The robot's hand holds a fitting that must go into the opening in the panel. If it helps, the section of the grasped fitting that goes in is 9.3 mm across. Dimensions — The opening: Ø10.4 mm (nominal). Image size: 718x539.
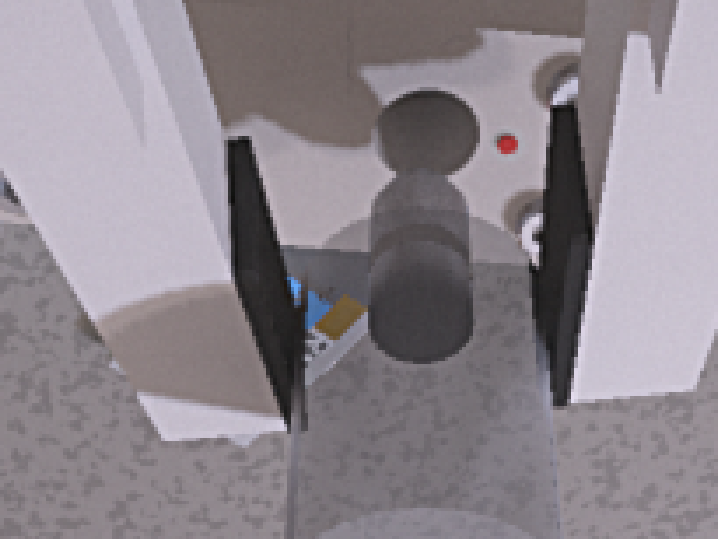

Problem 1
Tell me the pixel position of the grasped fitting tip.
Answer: (419, 195)

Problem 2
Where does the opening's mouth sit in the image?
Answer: (426, 136)

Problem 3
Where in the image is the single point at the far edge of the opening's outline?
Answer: (430, 180)

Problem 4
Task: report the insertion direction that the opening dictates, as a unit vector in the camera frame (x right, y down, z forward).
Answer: [-0.03, -0.75, 0.66]

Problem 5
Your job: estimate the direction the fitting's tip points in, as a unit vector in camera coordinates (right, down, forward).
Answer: [0.01, -0.79, 0.61]

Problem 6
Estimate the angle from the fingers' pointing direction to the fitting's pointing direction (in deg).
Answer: 68.7

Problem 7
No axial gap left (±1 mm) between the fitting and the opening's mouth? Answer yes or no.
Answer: no

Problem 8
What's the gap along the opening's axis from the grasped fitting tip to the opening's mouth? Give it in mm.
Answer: 6.2 mm

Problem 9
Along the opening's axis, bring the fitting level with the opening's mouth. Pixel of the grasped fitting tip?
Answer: (416, 157)

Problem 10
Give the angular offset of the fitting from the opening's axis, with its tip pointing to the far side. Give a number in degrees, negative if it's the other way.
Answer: -2.9

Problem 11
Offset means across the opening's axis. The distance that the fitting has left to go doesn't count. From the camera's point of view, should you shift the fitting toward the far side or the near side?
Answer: The near side

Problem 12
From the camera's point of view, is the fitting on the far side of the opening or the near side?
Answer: The far side

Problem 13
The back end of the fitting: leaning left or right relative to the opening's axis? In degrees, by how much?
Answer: 2.5° left
